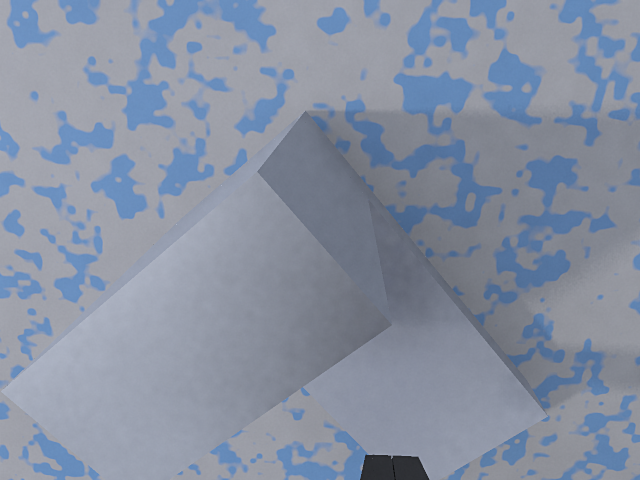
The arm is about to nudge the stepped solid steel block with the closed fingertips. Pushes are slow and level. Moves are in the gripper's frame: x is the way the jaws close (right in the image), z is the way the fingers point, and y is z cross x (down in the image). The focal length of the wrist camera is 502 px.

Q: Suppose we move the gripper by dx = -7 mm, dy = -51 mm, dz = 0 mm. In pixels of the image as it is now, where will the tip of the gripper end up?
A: (364, 188)

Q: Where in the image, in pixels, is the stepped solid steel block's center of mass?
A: (315, 299)

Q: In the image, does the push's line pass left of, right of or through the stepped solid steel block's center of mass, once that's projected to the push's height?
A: Right of it

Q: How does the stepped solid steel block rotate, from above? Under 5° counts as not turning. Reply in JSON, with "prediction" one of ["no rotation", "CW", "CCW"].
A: {"prediction": "CCW"}

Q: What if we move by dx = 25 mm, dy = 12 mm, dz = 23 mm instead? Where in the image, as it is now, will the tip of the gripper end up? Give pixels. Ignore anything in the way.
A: (490, 439)

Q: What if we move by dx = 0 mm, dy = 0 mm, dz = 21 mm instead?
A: (381, 398)

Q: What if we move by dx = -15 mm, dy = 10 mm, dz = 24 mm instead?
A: (313, 428)
